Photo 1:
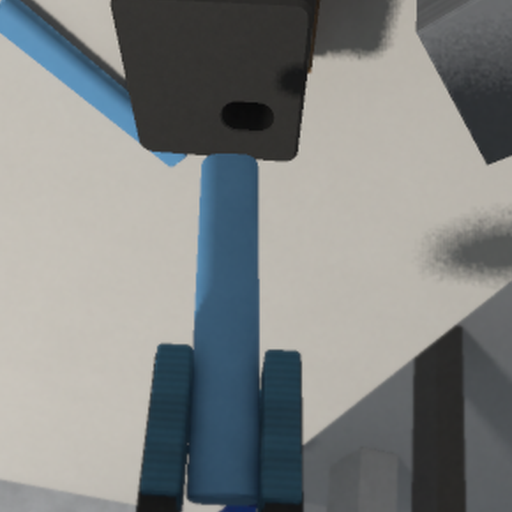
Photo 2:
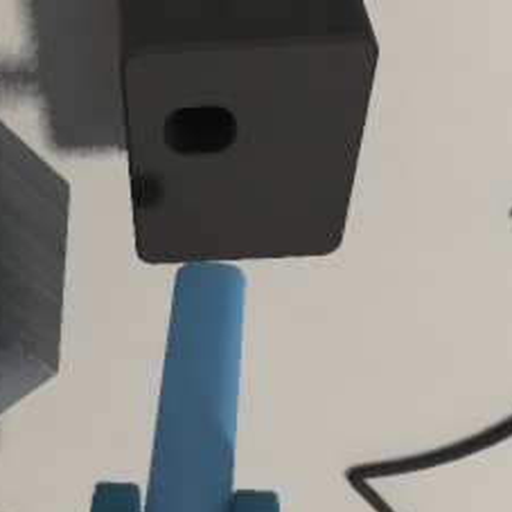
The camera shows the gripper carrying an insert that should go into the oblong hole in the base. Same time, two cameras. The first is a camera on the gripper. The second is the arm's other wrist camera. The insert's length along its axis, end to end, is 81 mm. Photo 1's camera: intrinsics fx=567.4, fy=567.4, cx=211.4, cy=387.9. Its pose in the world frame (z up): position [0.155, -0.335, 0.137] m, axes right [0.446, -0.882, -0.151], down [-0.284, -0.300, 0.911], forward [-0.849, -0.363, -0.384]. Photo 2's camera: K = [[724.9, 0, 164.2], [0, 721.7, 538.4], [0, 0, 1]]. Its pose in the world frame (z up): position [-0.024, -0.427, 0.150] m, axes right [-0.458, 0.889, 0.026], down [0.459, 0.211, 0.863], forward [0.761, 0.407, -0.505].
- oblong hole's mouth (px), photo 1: (247,117)
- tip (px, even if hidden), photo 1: (229,165)
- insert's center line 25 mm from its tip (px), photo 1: (228,250)
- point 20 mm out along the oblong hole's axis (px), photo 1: (238,172)
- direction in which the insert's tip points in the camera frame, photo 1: [0.03, -0.92, 0.40]
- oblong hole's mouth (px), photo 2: (199,132)
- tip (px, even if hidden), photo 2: (210,278)
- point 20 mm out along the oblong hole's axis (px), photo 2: (204,193)
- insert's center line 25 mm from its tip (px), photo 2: (201,374)
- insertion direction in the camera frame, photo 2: [-0.03, -0.86, 0.51]
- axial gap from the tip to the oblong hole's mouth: 30 mm
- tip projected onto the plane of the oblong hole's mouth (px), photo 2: (202,185)
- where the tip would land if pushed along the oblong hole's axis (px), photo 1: (245,80)
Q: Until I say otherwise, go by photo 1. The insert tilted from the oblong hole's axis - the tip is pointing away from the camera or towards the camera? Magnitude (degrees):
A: 1° away
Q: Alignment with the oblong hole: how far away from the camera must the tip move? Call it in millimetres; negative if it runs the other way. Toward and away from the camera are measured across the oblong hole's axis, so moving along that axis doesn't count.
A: 12
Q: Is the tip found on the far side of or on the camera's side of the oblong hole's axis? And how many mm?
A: 12 mm to the camera's side
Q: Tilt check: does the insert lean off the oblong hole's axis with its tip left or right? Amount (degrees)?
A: 7° left
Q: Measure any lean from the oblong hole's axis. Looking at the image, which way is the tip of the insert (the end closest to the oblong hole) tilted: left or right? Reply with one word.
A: left
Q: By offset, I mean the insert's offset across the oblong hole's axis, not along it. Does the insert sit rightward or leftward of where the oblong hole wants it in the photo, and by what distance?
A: Leftward, 2 mm
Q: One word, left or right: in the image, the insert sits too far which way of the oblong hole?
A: left
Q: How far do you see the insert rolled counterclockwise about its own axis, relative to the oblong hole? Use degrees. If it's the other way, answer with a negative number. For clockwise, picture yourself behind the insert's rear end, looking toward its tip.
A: -3
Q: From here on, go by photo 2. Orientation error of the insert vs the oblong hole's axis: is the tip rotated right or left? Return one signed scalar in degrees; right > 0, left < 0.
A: 7
